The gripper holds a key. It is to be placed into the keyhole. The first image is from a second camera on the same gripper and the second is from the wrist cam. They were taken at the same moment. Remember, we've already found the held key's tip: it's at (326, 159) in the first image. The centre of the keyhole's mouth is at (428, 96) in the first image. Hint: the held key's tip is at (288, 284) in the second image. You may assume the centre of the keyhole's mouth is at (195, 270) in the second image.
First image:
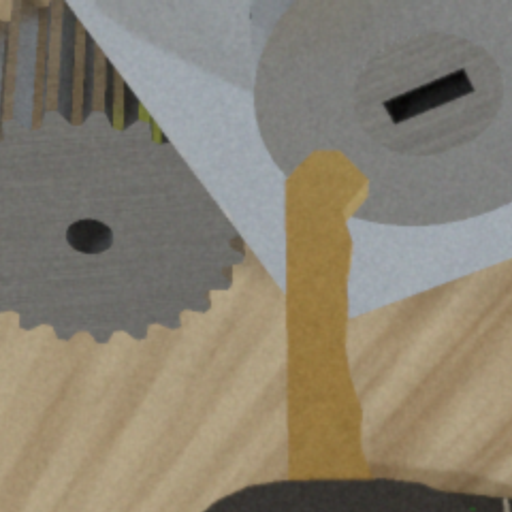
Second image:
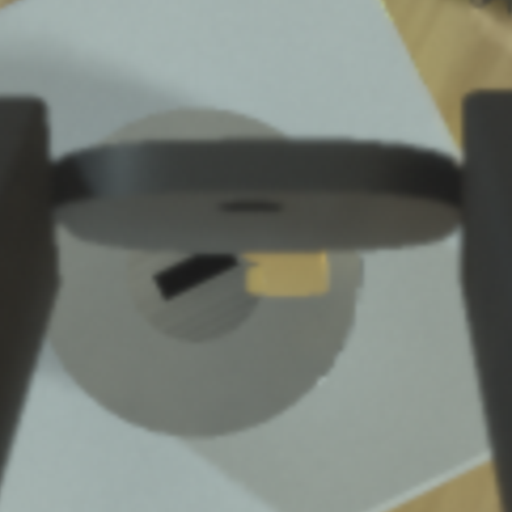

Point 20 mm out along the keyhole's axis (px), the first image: (449, 270)
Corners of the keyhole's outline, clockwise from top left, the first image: (381, 101), (463, 67), (475, 90), (394, 124)
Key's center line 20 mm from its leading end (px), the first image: (331, 366)
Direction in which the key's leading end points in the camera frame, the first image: [-0.02, -0.91, 0.40]
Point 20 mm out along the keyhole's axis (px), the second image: (163, 268)
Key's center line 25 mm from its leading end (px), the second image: (274, 242)
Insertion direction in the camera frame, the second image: [0.09, 0.14, 0.99]
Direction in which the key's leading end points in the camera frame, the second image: [0.06, 0.25, 0.97]
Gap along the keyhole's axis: 0.0086 m
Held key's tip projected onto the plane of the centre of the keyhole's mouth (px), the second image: (295, 284)
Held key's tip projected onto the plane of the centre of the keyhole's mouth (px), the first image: (321, 87)
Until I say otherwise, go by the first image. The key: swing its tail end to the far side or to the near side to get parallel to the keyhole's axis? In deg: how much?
7° to the near side
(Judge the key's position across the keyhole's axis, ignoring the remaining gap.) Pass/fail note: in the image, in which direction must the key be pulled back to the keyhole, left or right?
Right
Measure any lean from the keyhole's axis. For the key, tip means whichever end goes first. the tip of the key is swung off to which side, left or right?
right
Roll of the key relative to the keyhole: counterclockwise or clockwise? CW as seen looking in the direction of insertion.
Clockwise
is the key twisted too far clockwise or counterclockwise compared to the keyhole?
clockwise
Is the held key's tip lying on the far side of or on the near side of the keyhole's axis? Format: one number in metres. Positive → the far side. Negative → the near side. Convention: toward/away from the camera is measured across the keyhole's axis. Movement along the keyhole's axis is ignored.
-0.0022
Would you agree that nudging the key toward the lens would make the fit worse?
Yes
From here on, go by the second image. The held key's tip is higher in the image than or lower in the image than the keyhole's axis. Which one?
Lower
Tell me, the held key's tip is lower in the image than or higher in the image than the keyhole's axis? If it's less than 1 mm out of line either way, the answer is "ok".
Lower
